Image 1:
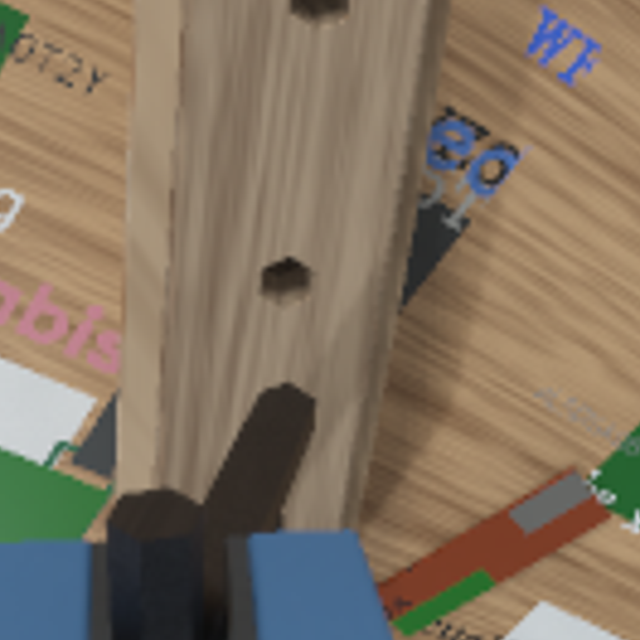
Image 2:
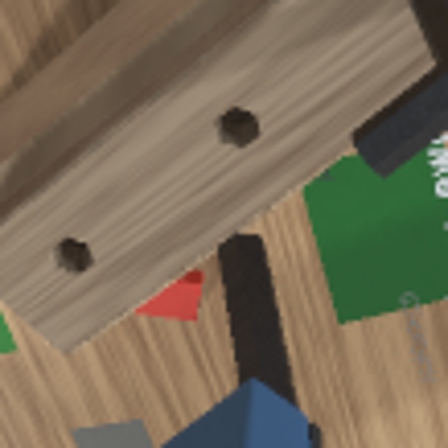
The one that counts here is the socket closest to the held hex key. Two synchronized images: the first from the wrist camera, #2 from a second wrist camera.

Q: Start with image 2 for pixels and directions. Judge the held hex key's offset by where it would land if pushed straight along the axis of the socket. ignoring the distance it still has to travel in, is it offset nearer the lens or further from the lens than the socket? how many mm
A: further from the lens, 3.7 mm

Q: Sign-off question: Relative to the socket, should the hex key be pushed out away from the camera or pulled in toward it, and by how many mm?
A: In toward the camera, 3.7 mm

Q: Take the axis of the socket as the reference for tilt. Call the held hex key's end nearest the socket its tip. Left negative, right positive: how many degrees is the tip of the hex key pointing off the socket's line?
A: -8°

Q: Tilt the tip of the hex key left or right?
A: Right

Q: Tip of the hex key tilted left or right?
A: Left

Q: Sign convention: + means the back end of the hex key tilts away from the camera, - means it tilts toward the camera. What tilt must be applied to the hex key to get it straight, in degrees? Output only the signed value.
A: -18

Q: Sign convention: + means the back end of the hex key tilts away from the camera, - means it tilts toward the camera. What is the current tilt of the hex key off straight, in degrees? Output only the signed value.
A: +18
